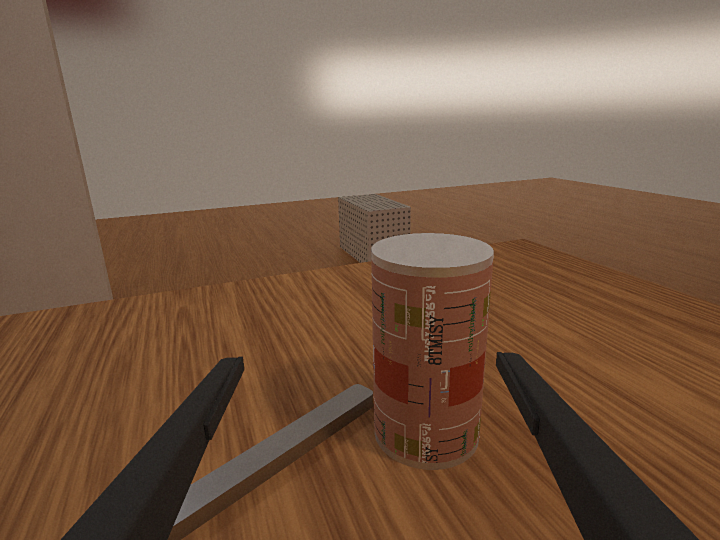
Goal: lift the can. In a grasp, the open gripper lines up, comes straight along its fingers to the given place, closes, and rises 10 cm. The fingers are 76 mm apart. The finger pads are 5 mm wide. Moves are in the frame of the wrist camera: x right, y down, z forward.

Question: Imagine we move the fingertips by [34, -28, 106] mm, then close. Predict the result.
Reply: It's held firmly, and lifts cleanly.

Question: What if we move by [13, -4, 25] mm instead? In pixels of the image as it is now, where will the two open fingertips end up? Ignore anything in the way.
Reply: [297, 337] and [510, 333]

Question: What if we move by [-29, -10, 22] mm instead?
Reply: [179, 320] and [395, 316]

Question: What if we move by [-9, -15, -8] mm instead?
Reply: [205, 317] and [472, 312]

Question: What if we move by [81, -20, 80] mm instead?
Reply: [454, 286] and [613, 283]

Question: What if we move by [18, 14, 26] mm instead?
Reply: [313, 387] and [524, 384]

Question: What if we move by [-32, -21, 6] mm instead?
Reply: [146, 291] and [386, 286]

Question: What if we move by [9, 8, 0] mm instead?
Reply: [274, 389] and [526, 385]
